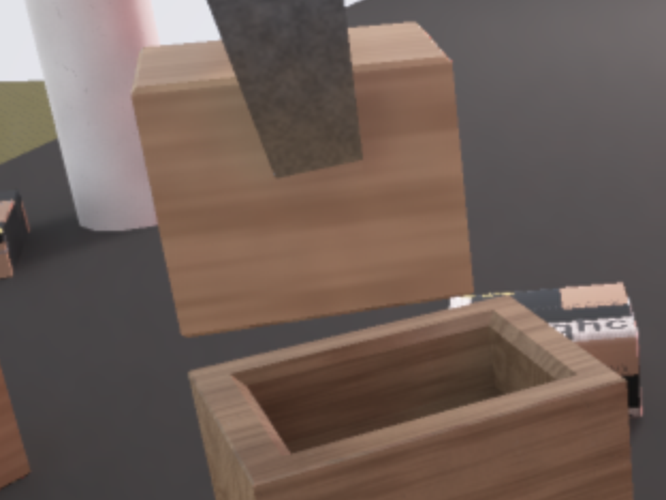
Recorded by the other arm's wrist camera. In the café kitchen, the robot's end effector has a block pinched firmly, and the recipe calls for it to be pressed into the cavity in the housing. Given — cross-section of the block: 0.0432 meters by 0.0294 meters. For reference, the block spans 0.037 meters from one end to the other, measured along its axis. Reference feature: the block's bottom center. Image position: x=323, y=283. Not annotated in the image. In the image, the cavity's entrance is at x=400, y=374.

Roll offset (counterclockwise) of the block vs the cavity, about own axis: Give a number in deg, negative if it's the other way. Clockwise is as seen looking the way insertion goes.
-12

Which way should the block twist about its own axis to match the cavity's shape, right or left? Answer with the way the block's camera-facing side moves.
right

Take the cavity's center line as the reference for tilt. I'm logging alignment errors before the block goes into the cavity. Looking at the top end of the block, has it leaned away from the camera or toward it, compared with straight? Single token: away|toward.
toward

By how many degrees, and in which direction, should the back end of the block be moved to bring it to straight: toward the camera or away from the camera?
2°, away from the camera

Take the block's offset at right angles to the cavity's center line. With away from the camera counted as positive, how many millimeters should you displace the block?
-3 mm

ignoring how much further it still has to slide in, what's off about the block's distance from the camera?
it's too far

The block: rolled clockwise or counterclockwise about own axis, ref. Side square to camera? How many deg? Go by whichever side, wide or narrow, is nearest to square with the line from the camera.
2° counterclockwise

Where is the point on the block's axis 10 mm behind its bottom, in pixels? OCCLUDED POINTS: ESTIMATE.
x=314, y=224

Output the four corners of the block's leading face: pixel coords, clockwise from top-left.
x=189, y=271, x=437, y=237, x=467, y=295, x=188, y=337

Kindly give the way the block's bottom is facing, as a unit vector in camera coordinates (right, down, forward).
[0.04, 0.90, 0.44]

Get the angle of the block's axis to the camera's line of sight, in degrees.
69

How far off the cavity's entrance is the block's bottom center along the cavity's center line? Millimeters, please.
17 mm

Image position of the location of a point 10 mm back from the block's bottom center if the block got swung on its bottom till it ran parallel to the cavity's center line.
x=314, y=223

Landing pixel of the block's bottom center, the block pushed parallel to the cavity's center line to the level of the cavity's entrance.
x=339, y=376
